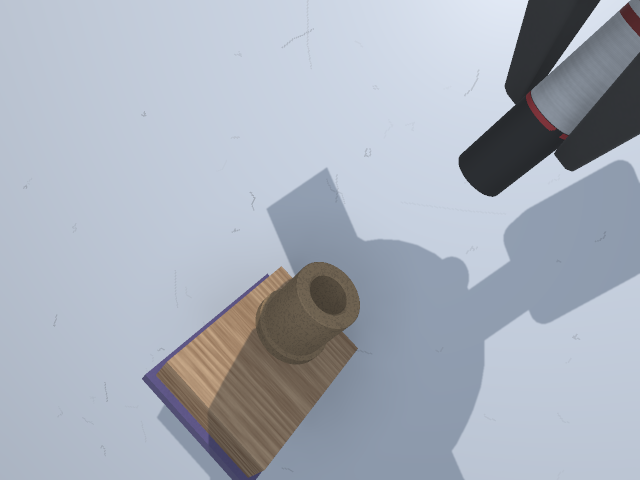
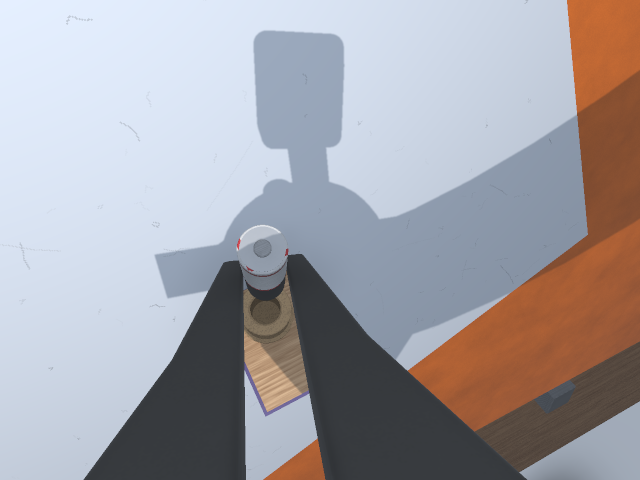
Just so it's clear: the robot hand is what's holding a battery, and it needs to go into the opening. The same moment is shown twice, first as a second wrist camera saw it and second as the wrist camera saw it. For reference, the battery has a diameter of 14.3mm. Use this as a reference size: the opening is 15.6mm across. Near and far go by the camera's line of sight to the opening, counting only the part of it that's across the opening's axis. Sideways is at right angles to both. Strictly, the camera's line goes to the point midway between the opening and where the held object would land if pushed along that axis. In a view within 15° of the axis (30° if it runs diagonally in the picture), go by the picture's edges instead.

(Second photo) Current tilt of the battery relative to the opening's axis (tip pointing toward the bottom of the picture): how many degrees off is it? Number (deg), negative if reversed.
0
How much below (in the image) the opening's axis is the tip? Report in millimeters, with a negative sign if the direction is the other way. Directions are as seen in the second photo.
-0.9
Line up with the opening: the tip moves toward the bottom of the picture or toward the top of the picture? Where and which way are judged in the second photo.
down
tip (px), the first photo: (477, 175)
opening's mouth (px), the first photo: (329, 293)
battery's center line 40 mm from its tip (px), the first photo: (617, 58)
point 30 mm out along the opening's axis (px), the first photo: (378, 252)
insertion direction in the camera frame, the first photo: [-0.51, 0.53, 0.68]
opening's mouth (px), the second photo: (265, 308)
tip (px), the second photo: (265, 281)
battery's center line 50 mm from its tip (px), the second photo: (262, 248)
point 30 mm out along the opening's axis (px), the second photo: (264, 300)
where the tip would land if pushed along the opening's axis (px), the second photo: (268, 307)
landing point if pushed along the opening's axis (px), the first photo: (333, 296)
